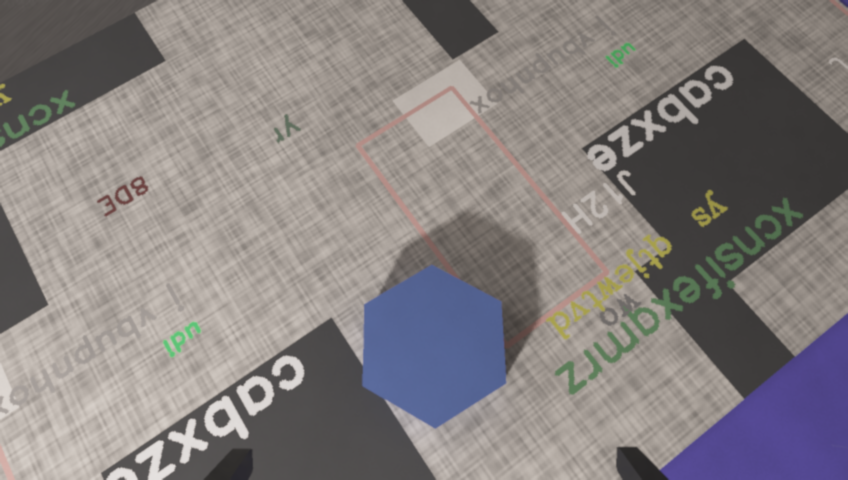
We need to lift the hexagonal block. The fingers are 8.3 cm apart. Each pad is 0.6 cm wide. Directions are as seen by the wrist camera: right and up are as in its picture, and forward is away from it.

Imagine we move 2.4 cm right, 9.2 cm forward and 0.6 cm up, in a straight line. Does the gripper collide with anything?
No.

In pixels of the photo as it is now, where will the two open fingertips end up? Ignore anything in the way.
(385, 349) and (591, 348)

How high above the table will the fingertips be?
3.2 cm

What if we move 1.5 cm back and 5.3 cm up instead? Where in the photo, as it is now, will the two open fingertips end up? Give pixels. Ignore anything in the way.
(228, 228) and (643, 223)

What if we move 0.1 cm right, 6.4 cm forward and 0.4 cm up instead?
(315, 371) and (552, 369)

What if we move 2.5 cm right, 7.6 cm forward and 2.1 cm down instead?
(386, 430) and (608, 428)

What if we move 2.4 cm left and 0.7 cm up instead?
(149, 429) and (512, 427)
